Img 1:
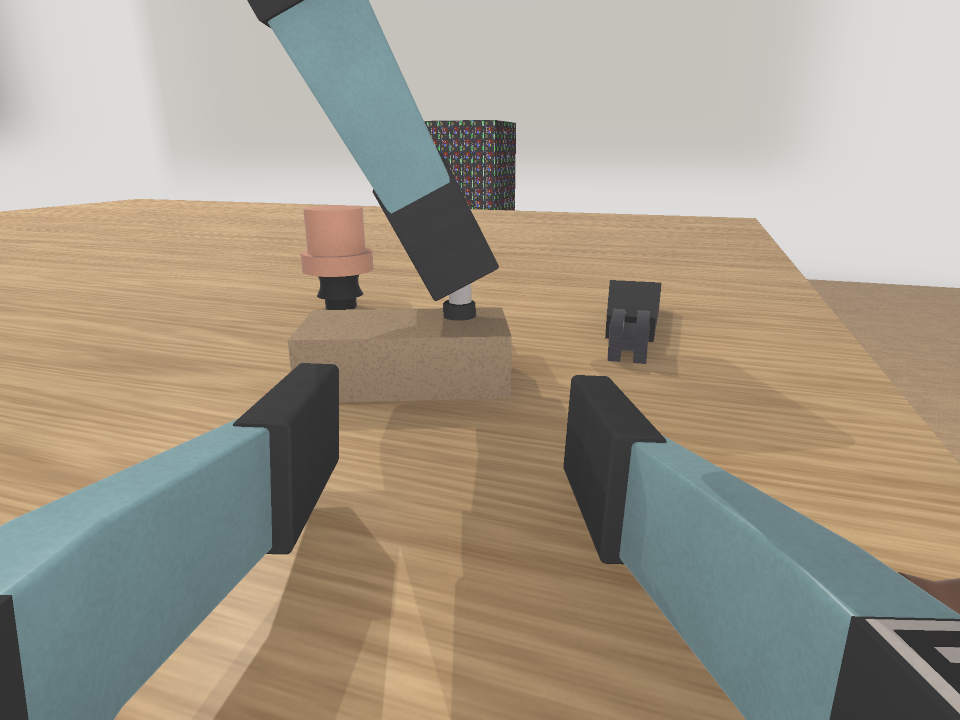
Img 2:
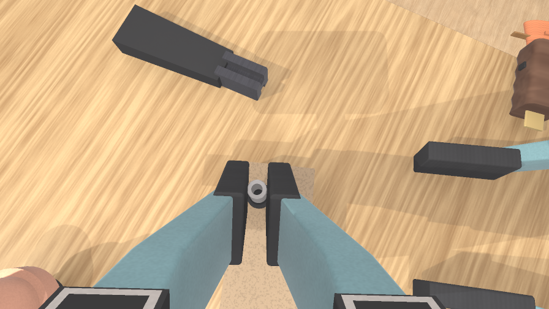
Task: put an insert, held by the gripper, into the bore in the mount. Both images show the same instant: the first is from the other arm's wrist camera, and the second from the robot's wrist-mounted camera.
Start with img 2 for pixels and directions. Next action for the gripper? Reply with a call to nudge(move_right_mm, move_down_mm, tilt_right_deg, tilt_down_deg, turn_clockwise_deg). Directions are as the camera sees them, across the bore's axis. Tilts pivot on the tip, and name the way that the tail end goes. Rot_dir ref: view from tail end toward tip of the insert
nudge(0.1, 0.3, 0, -1, 0)
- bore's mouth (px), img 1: (459, 302)
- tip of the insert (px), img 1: (460, 301)
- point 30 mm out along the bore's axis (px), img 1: (458, 218)
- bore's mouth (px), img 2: (258, 194)
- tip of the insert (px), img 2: (258, 194)
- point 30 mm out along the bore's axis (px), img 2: (255, 185)
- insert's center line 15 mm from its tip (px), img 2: (257, 190)
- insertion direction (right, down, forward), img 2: [-0.01, 0.25, 0.97]
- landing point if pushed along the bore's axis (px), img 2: (258, 194)
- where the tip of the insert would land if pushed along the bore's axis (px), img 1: (460, 302)
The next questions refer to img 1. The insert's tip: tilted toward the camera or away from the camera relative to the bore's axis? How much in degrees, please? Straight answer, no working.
0 deg
